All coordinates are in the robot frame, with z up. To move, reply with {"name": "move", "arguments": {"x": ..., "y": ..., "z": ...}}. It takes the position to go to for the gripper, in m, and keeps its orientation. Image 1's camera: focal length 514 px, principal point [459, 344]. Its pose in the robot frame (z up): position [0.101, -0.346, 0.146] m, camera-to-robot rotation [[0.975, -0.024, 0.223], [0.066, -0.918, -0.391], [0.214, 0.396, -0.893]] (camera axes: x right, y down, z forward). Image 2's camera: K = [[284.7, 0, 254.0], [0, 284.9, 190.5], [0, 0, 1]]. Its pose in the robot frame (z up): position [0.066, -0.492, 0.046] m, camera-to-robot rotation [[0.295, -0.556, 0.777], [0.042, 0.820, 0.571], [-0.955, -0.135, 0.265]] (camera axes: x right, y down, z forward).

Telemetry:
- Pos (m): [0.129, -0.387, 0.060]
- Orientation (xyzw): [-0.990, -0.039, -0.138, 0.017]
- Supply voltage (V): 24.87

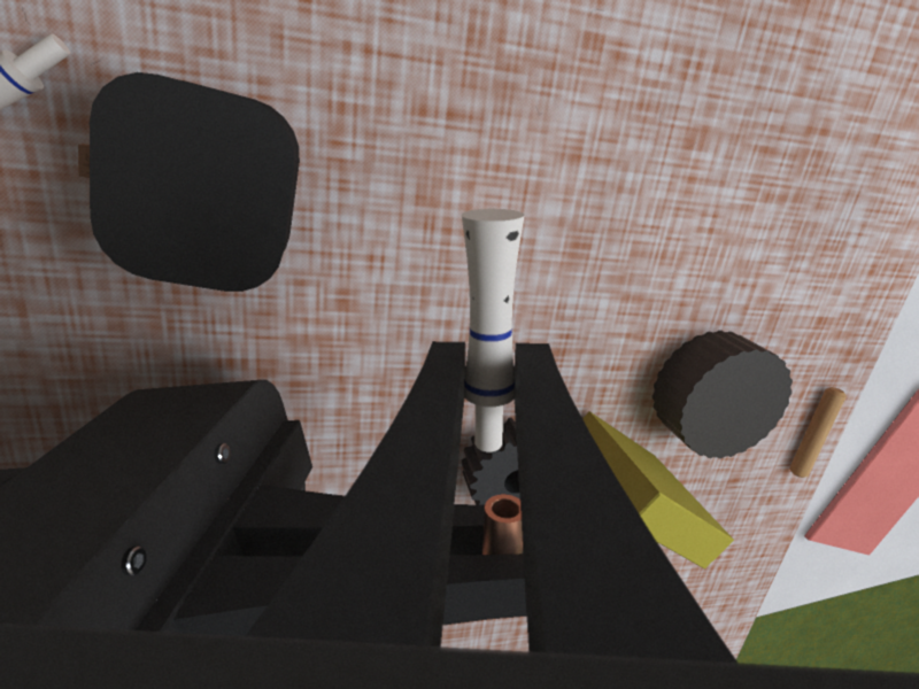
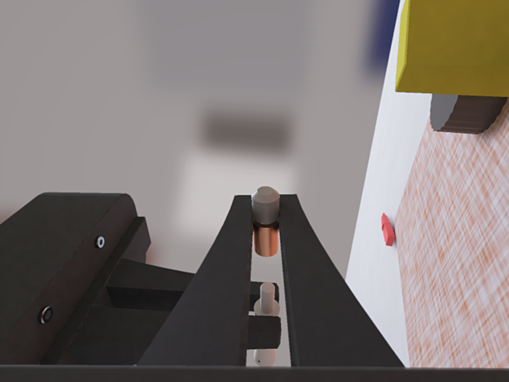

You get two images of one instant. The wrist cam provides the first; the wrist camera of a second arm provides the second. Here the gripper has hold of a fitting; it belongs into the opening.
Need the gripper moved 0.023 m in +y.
{"name": "move", "arguments": {"x": 0.129, "y": -0.364, "z": 0.060}}
